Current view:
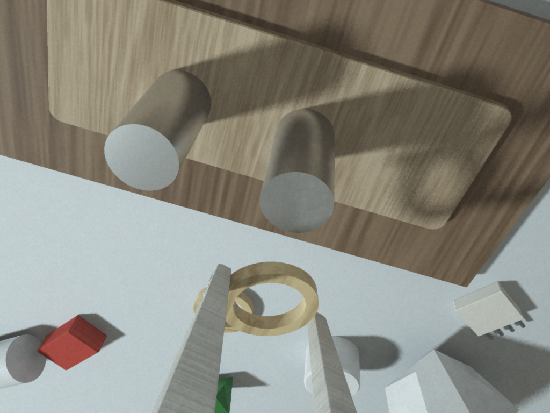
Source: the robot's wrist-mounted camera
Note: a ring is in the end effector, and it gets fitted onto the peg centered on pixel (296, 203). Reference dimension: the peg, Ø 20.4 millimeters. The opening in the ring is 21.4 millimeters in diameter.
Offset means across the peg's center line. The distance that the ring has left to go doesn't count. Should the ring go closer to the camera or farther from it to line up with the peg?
Closer
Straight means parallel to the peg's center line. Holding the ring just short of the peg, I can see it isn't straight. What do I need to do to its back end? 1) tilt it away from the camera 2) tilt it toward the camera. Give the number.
2
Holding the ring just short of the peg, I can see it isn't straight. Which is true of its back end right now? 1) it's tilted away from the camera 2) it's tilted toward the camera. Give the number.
1
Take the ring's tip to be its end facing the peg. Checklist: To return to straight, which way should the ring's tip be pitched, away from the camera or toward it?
The tip should be pitched 3° away from the camera.
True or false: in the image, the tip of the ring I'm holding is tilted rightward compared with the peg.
False
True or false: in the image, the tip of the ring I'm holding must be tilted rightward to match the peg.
True
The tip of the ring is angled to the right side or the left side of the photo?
It is angled to the left side.
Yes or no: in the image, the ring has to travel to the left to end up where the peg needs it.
No
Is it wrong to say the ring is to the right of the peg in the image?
Yes
